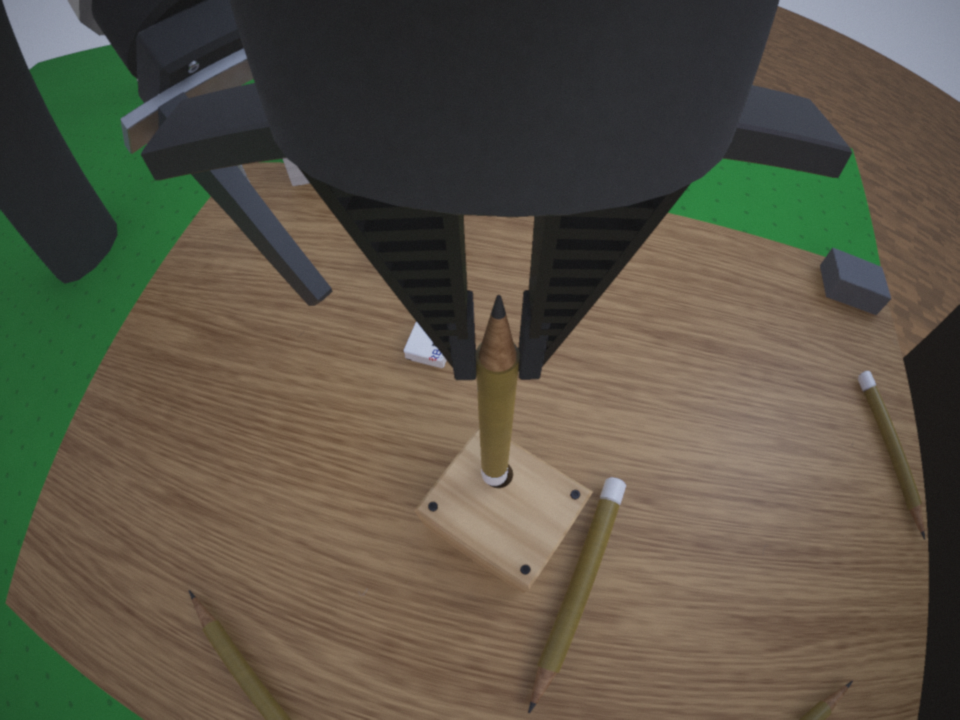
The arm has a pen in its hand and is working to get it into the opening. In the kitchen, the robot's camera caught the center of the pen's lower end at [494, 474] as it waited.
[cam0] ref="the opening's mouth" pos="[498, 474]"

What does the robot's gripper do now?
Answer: Move the pen 1.7 mm right. Then guide it straight in.
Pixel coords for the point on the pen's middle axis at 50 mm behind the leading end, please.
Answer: [495, 426]
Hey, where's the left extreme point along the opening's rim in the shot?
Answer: [483, 473]
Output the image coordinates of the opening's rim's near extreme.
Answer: [498, 488]
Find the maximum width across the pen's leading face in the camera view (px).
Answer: 20 px
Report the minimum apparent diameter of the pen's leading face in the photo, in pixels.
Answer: 19 px
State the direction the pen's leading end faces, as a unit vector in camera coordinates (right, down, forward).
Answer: [0.01, 0.50, 0.86]
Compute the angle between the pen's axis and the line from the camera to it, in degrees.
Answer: 17 deg
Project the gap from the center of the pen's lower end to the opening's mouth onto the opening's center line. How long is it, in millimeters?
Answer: 1.1 mm
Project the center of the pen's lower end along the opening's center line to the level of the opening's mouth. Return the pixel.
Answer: [494, 475]
